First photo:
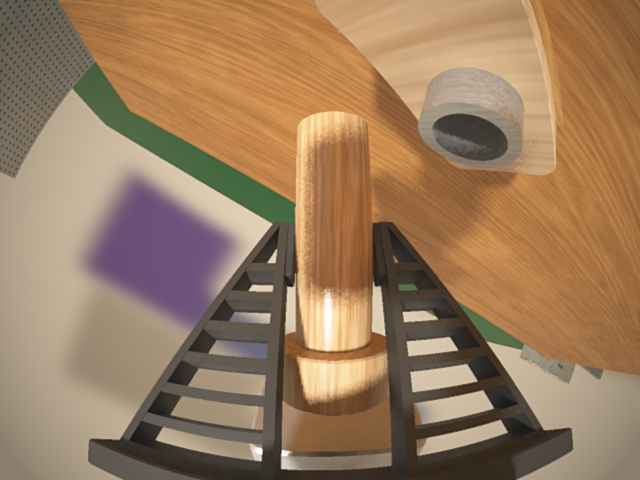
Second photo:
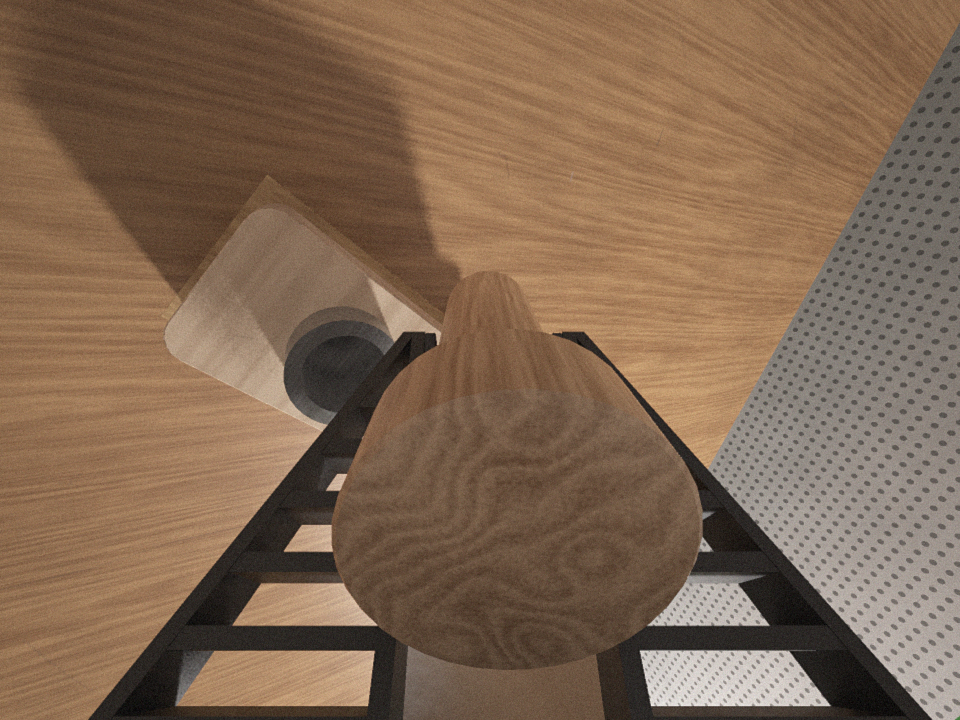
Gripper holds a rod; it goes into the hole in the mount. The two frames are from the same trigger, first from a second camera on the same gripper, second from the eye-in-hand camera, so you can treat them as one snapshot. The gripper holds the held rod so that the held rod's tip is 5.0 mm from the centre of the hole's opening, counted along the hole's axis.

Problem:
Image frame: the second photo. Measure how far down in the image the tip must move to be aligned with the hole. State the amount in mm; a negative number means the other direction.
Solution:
+13.4
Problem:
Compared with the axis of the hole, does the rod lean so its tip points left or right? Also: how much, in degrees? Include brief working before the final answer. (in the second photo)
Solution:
Tip at x=487, y=311
50 mm back along its center line: x=500, y=425
If it were straight, that would be at x=632, y=415
The difference has a component of 120.6 px left
At about 6.87 px/mm, that's 120.6 / 6.87 = 17.6 mm
Its rear end leans asin(17.6 / 50) = 21° that way, so its tip points right
Answer: 21 degrees right
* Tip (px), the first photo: x=332, y=129
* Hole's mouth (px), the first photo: x=469, y=139
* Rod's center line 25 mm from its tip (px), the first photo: x=333, y=218
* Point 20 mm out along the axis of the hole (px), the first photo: x=453, y=213
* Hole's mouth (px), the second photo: x=346, y=375
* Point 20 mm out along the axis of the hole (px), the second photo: x=356, y=418
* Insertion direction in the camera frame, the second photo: [-0.35, -0.37, 0.86]
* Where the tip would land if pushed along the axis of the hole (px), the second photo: x=479, y=306
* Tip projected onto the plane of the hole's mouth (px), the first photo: x=338, y=114
